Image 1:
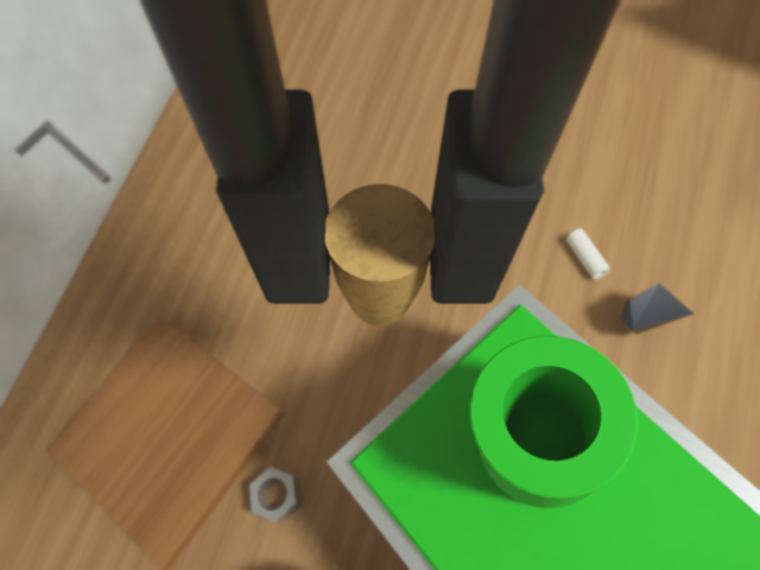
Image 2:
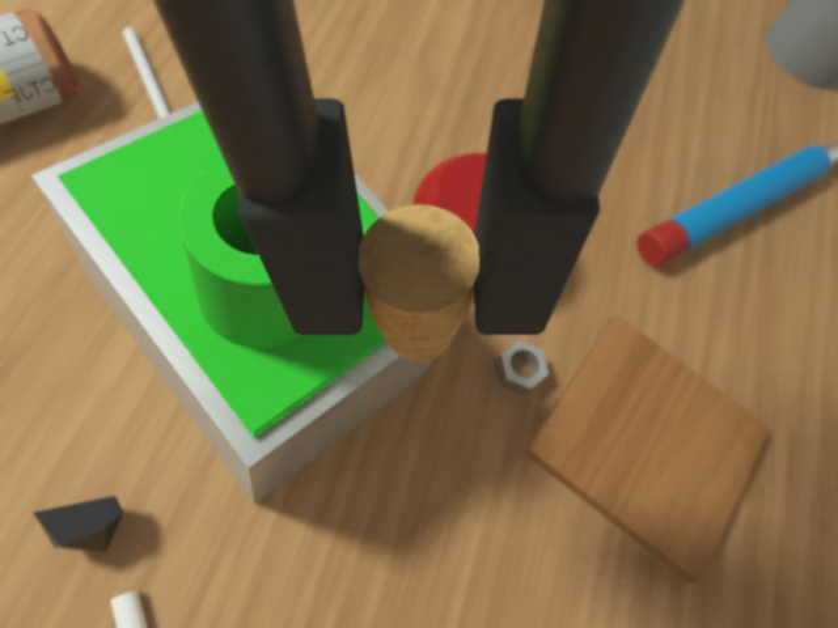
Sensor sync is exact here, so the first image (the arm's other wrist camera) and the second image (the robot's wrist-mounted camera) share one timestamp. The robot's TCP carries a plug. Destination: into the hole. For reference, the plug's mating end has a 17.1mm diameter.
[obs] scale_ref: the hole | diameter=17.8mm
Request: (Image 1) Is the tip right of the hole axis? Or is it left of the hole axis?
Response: Left
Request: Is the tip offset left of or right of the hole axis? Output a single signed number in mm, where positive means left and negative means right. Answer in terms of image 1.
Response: 26
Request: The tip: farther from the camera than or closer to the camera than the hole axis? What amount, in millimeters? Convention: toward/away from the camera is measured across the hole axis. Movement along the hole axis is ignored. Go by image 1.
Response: 30 mm farther
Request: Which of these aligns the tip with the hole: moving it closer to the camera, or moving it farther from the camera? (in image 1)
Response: Closer
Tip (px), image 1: [379, 296]
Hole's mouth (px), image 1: [551, 411]
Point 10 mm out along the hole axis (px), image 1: [554, 400]
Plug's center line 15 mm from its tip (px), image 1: [379, 264]
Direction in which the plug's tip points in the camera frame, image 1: [0.00, 0.41, 0.91]
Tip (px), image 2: [419, 328]
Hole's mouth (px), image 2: [258, 216]
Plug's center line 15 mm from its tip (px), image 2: [419, 293]
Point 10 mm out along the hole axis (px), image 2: [257, 187]
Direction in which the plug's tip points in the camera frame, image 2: [0.00, 0.41, 0.91]
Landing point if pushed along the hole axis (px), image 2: [413, 339]
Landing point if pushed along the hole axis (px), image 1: [385, 306]
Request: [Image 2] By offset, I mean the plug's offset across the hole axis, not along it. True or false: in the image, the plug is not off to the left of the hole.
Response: True
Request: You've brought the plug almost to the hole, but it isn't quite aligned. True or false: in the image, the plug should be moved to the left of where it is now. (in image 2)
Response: True
